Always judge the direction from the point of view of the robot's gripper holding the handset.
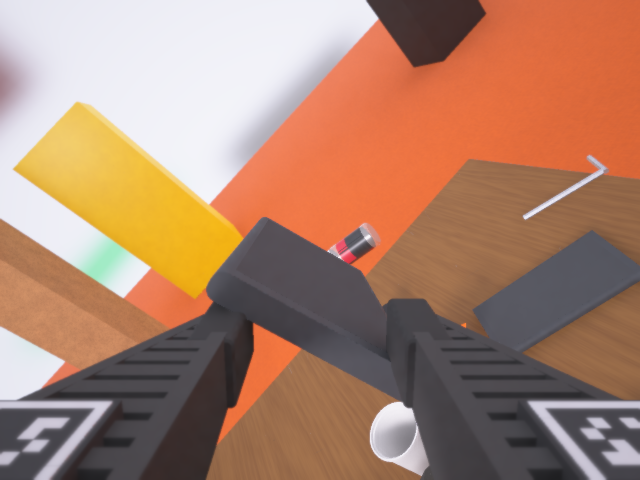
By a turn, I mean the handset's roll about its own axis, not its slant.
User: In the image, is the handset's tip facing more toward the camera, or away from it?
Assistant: away
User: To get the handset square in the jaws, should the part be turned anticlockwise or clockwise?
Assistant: anticlockwise
